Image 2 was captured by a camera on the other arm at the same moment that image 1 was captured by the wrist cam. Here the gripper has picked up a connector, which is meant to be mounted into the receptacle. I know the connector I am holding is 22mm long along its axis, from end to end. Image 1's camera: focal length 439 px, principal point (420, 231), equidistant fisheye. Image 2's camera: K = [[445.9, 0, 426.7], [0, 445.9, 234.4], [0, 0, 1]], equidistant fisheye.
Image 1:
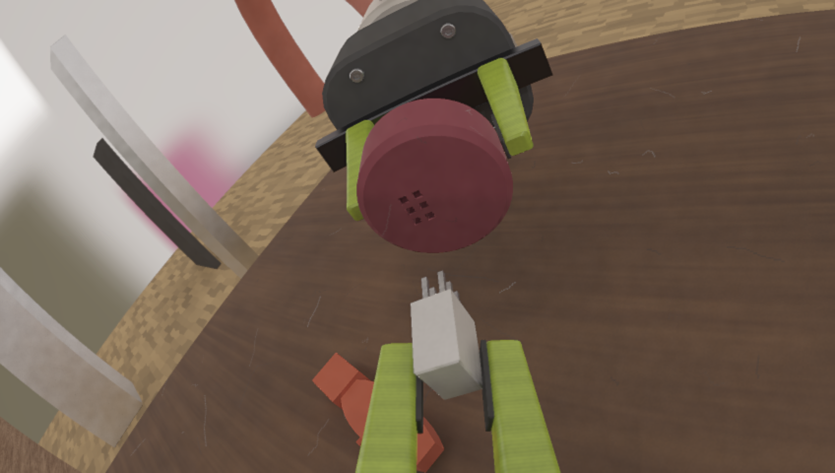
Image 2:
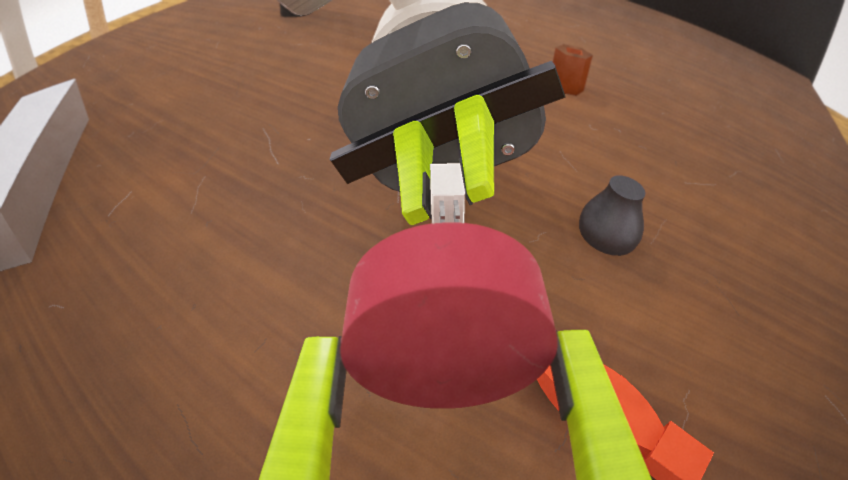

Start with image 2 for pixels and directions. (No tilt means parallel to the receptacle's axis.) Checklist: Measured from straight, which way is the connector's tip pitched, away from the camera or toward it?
The tip is pitched 2° toward the camera.
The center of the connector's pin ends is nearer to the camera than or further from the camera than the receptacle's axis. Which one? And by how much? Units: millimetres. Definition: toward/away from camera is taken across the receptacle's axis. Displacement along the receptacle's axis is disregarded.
further, 3.4 mm
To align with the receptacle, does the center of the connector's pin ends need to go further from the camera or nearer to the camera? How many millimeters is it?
nearer, 3.4 mm
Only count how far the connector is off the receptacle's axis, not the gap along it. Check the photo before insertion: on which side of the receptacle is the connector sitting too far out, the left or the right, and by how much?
The left, 3.3 mm
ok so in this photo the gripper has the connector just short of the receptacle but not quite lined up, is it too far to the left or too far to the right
too far to the left
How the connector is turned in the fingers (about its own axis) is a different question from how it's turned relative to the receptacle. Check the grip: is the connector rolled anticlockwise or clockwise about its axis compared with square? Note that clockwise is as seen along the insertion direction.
anticlockwise
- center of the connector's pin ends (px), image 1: (440, 286)
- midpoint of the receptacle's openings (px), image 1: (417, 208)
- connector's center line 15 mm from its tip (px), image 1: (447, 349)
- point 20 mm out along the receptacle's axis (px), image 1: (418, 268)
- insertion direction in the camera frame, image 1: [-0.02, -0.65, 0.76]
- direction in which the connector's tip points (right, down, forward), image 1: [-0.05, -0.66, 0.75]
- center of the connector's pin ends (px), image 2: (450, 229)
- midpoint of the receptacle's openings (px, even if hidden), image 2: (471, 290)
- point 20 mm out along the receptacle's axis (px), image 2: (464, 225)
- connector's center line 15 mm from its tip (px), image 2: (446, 194)
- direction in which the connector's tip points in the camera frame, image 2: [0.02, 0.63, -0.78]
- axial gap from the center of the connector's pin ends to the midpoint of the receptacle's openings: 23.2 mm
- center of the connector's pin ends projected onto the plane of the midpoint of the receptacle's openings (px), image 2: (455, 303)
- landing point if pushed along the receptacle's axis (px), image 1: (435, 214)
